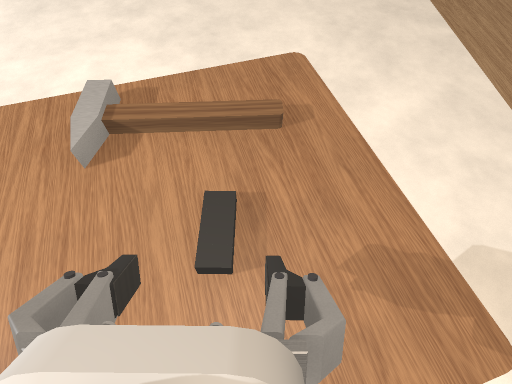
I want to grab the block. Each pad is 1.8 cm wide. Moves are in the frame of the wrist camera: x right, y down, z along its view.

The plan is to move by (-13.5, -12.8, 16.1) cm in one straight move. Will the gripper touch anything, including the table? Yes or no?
Yes
